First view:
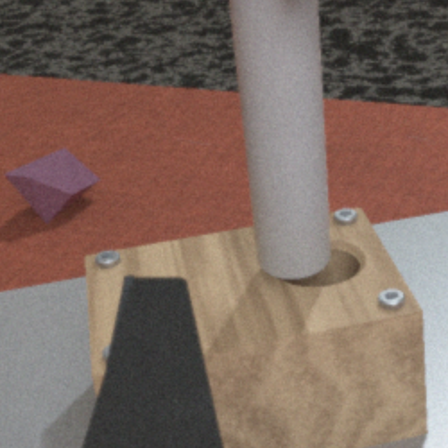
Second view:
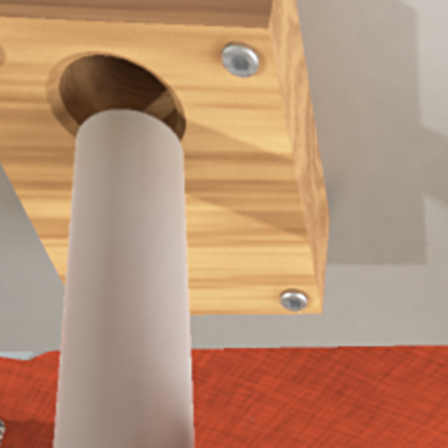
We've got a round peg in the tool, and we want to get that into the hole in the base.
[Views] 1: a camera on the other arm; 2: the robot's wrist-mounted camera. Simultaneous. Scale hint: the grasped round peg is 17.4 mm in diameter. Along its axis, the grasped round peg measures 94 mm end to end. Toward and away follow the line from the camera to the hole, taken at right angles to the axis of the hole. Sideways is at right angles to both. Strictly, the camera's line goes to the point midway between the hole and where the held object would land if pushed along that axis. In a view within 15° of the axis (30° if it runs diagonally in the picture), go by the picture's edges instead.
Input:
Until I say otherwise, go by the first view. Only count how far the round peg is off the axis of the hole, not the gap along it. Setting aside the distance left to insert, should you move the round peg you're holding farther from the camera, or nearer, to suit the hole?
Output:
Farther
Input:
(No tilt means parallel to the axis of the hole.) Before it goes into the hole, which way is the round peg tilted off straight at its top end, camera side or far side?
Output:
Camera side
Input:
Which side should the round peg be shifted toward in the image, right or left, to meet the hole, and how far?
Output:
Right, 6 mm
